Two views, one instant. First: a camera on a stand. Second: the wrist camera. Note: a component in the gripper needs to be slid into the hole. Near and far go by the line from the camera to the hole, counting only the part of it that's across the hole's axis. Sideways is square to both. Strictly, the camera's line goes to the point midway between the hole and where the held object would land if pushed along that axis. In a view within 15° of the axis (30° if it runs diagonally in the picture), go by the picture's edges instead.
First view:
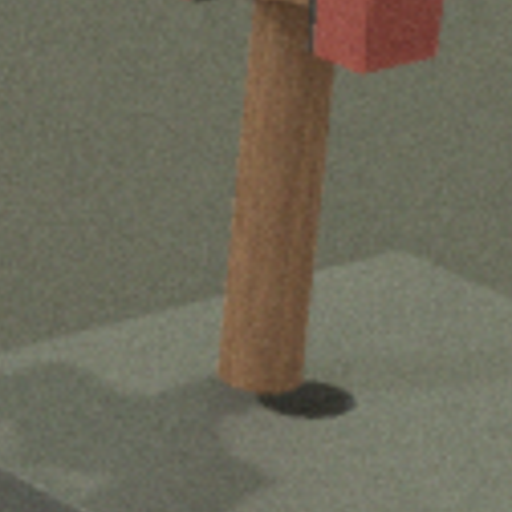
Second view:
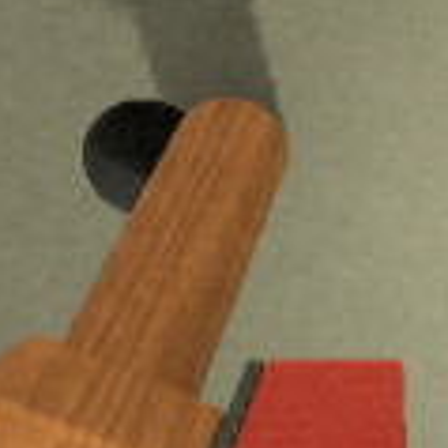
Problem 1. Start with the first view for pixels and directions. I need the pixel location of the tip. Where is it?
(259, 377)

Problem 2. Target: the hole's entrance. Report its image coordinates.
(306, 399)

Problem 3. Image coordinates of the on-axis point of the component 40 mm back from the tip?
(290, 73)

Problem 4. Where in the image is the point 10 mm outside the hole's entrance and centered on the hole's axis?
(311, 324)

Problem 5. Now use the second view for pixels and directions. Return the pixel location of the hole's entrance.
(148, 159)

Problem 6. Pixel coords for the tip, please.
(231, 150)

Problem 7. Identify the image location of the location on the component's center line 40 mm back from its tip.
(119, 393)

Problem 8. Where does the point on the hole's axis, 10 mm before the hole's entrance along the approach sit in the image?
(120, 205)

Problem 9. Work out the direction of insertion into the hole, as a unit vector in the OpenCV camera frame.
[0.00, -0.33, 0.94]

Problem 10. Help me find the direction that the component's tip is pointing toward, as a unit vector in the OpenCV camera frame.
[0.01, -0.37, 0.93]

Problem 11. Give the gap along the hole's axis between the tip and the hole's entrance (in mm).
0 mm

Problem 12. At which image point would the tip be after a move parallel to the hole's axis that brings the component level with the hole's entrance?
(232, 148)

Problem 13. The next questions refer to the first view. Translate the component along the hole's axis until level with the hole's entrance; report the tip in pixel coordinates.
(259, 380)

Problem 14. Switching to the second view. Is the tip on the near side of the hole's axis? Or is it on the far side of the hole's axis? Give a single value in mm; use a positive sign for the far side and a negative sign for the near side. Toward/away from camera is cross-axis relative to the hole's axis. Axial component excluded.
-5

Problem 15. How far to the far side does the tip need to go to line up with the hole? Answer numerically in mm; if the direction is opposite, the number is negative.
+5

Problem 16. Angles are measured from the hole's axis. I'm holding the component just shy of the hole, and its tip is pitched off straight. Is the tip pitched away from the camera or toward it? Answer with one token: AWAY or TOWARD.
TOWARD

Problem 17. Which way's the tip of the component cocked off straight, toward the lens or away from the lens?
Toward

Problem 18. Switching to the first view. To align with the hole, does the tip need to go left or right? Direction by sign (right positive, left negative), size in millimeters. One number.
+6
